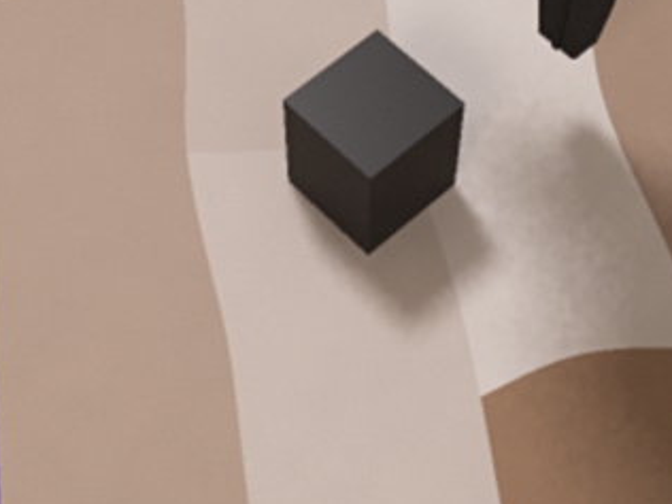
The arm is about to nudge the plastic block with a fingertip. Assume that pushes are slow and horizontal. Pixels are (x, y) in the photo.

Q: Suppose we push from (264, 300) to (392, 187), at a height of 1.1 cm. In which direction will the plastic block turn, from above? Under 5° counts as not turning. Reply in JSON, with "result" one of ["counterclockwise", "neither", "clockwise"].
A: {"result": "counterclockwise"}
